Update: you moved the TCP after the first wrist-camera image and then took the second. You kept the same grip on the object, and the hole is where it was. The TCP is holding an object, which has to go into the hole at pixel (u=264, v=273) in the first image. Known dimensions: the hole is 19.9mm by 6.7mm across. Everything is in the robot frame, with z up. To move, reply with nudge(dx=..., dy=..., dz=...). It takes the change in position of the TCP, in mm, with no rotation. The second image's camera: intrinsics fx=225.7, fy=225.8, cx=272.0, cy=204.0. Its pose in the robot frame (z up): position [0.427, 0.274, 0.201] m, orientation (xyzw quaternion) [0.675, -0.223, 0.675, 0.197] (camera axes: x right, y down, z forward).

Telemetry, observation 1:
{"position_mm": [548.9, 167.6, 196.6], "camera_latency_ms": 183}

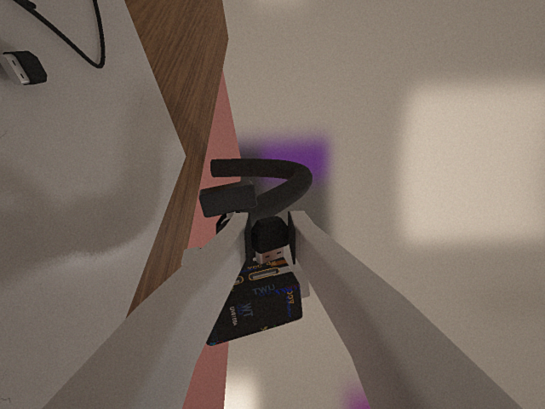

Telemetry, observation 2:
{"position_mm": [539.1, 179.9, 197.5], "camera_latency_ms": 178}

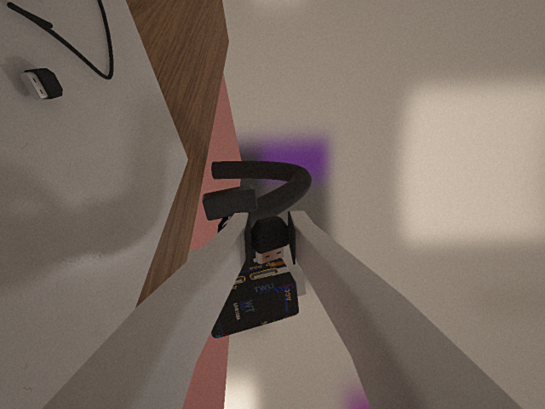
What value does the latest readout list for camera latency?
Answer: 178 ms

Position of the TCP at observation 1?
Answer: [548.9, 167.6, 196.6]
